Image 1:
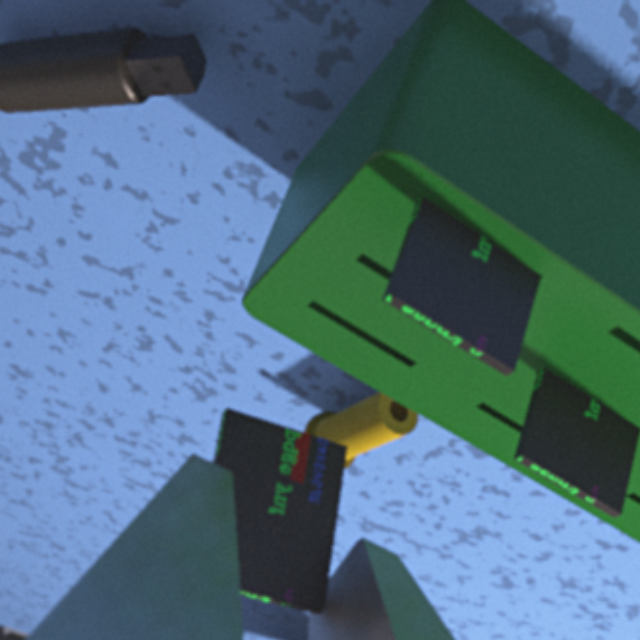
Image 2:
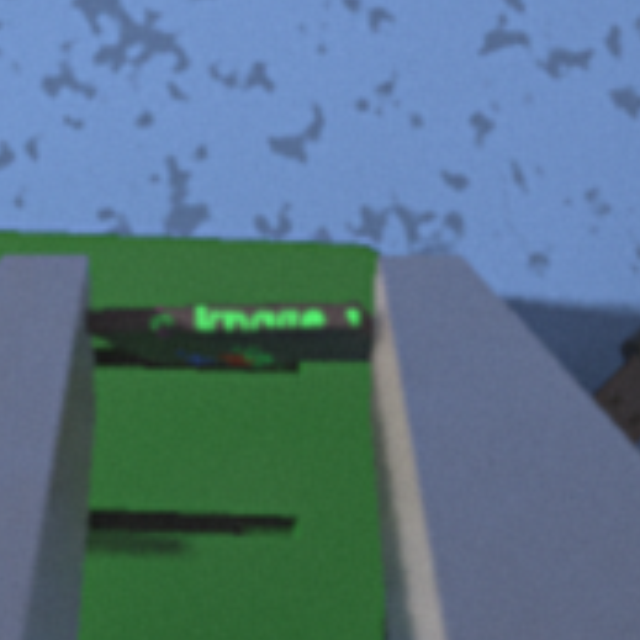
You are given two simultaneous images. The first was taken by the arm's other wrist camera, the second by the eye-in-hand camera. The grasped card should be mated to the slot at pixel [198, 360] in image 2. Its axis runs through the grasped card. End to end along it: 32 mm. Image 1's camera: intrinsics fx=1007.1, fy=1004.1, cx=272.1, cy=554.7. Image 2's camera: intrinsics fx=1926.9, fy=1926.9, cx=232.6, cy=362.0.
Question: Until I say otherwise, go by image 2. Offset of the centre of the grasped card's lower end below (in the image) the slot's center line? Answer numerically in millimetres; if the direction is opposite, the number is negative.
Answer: 2
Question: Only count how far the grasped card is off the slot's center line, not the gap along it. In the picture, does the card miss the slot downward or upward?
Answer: It misses downward in the picture.
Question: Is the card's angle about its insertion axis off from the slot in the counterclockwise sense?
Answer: Yes.
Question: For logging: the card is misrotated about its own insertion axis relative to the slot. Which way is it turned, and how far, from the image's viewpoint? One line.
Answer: counterclockwise 2 degrees
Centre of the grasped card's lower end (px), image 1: x=286, y=428
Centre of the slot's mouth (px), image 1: x=363, y=334
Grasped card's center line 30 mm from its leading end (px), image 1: x=260, y=587
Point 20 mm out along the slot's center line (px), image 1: x=332, y=420
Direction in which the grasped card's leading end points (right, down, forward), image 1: [0.15, -0.94, 0.30]
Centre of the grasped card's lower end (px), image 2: x=277, y=353
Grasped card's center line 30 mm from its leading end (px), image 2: x=223, y=319
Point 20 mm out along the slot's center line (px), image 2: x=196, y=342
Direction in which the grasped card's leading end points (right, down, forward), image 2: [0.18, 0.09, 0.98]
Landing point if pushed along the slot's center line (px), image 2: x=270, y=376
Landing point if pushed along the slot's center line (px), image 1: x=330, y=309
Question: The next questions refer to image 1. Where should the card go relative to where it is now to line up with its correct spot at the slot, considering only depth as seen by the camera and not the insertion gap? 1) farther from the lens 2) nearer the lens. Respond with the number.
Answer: 1
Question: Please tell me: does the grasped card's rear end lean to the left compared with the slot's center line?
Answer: No
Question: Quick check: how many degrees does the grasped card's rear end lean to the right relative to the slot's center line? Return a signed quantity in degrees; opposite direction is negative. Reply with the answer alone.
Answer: 10
